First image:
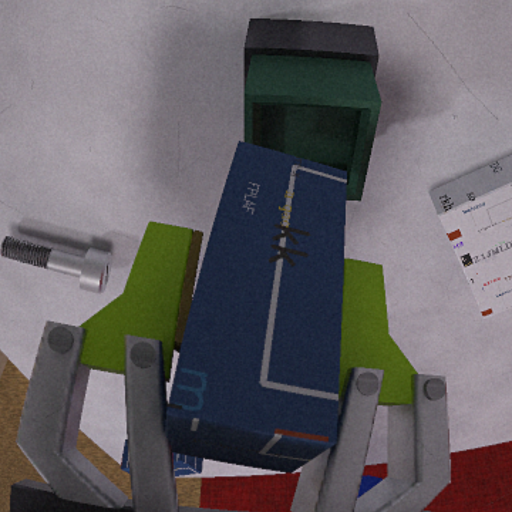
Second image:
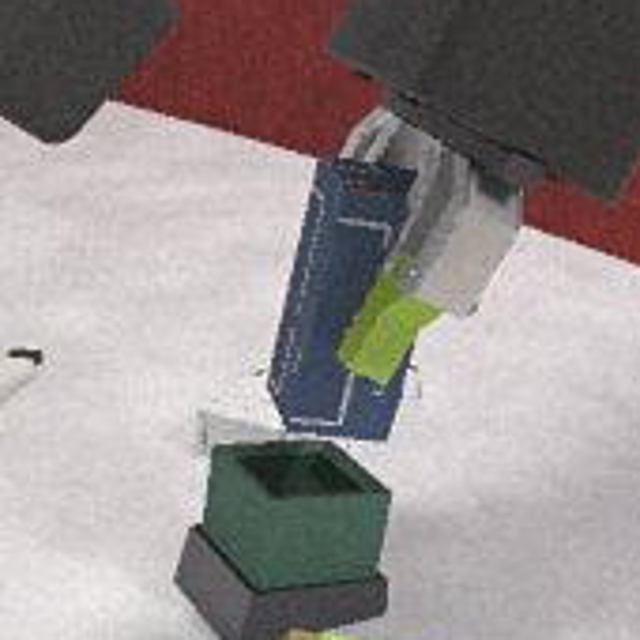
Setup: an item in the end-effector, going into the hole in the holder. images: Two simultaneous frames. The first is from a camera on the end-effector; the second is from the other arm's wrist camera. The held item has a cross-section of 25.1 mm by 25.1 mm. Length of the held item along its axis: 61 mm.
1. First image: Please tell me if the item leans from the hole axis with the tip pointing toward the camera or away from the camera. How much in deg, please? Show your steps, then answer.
If it were straight, the item would be seen about 42° from end-on
It's seen about 44° from end-on
Its back end leans 44 - 42 = 2° away from the camera, so its tip points toward the camera
=> toward, 2°

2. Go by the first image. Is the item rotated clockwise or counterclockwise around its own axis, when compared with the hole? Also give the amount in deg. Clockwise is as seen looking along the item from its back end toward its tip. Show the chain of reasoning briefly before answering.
Across its tip, its midline runs from (228, 180) to (328, 207)
Matched to the hole, that would run from (228, 188) to (331, 199)
So it's rolled about 13° clockwise
=> clockwise, 13°

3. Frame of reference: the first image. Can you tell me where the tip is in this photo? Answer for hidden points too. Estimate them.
(279, 193)

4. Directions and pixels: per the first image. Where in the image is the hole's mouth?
(308, 151)

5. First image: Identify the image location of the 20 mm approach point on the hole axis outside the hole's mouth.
(309, 201)

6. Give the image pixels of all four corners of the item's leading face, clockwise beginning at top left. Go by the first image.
(239, 139), (347, 170), (312, 238), (220, 214)

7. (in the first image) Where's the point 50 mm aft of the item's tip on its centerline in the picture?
(247, 391)

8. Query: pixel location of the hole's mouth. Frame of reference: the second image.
(301, 467)

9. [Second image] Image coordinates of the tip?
(325, 414)

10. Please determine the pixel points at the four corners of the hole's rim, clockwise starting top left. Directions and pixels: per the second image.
(233, 450), (322, 444), (370, 485), (278, 492)

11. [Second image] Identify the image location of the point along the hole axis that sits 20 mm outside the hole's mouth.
(313, 393)

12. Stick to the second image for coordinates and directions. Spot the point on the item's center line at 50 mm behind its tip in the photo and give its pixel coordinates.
(373, 222)

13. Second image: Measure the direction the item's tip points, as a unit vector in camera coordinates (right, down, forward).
[-0.21, 0.79, 0.57]

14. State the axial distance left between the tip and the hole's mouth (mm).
17.5 mm

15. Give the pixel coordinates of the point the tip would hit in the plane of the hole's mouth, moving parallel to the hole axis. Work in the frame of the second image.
(314, 479)

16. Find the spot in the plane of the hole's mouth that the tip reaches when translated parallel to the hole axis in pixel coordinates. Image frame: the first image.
(281, 150)

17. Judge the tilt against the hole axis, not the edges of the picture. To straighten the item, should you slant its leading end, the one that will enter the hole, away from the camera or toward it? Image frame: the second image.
toward
